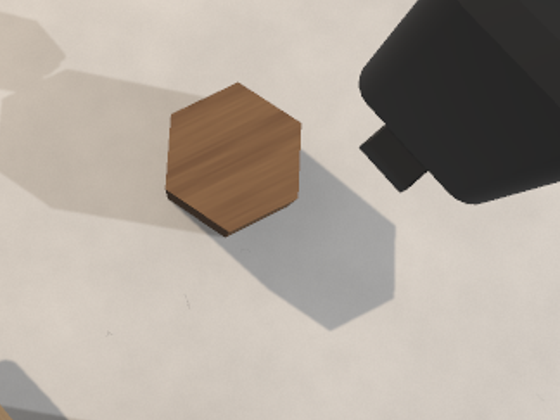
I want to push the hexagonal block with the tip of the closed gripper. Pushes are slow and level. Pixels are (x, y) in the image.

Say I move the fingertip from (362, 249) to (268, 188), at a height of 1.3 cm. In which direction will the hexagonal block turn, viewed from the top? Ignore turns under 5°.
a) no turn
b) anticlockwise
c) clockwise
a
